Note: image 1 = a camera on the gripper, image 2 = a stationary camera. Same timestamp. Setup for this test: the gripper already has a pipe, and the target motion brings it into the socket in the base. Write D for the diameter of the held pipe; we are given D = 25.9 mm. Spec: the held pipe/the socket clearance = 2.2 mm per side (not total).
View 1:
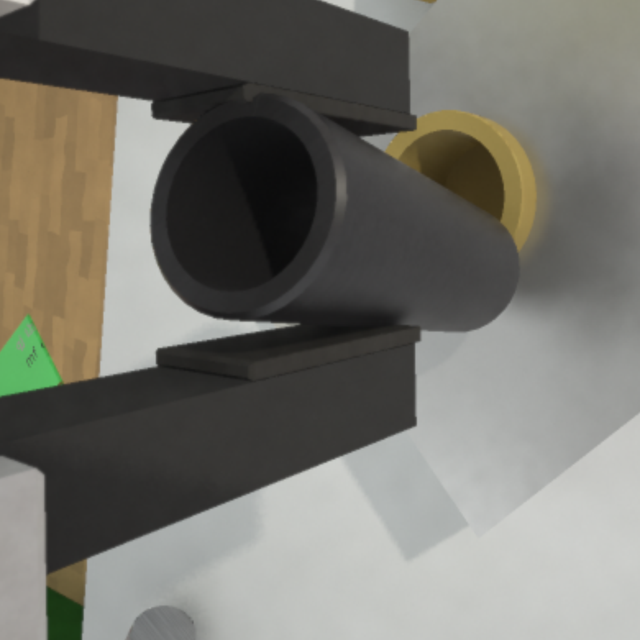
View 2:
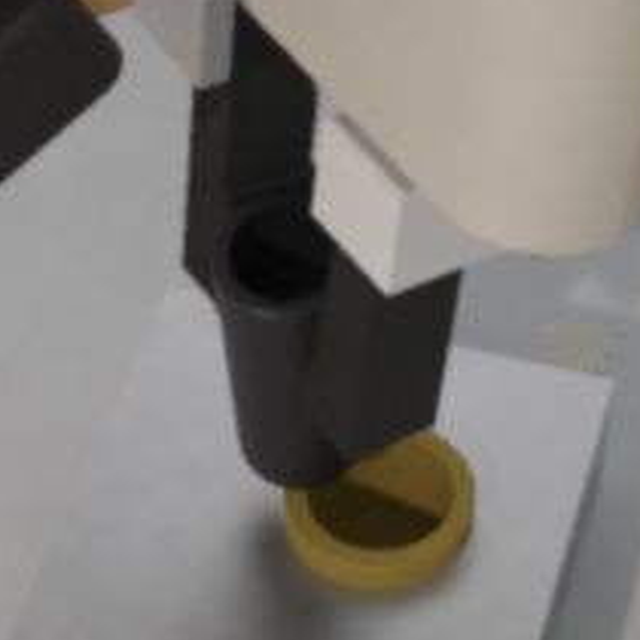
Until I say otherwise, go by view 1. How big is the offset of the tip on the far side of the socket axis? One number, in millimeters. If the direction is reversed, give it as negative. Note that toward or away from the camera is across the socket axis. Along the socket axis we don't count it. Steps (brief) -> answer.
View 1: tip at (459, 268), socket at (443, 197)
View 2: tip at (301, 432), socket at (379, 491)
Let g be the gap along the axis, d the offset away from view 1's camera, and s the offset downward in view 1
s ≈ 15.4 mm
In view 1 it looks -4.1 mm out along the axis: 0.51 g + 0.86 d - 0.09 s = -4.1
In view 2 it looks -15.9 mm across the axis (right is positive): 0.82 d - 0.58 s = -15.9
Solving: g = 9.0 mm, d = -8.5 mm
So: -8.5
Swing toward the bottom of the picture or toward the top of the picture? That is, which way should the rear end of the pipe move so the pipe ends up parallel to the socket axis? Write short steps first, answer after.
Tip at (459, 268)
50 mm back along its center line: (332, 230)
If it were straight, that would be at (285, 291)
The difference has a component of 60.5 px toward the top of the picture
At about 7.2 px/mm, that's 60.5 / 7.2 = 8.4 mm
Its rear end leans asin(8.4 / 50) = 10° that way, so its tip points toward the bottom of the picture
So: down
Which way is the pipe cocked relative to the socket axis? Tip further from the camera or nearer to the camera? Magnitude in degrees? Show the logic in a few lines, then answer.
If it were straight, the pipe would be seen about 29° from end-on
It's seen about 21° from end-on
Its rear end leans 29 - 21 = 8° nearer to the camera, so its tip points further from the camera
So: 8° further
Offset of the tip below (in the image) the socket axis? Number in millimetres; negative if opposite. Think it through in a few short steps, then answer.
Tip at (459, 268), socket at (443, 197)
Gap along the axis ≈ 9.0 mm
Pushed straight in, it lands at (479, 266)
Its miss has a component of 69.8 px toward the bottom of the picture
Scale that way ≈ 4.53 px/mm
Offset = 69.8 / 4.53 = 15.4 mm
So: +15.4
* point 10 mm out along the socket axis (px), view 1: (419, 196)
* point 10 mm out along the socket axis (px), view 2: (380, 460)
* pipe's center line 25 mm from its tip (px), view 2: (295, 373)
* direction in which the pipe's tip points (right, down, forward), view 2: [0.03, 0.42, 0.90]
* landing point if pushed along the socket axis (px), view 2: (302, 460)
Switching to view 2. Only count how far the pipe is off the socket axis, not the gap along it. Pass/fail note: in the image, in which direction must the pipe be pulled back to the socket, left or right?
Right
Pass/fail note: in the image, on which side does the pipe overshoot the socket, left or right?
Left
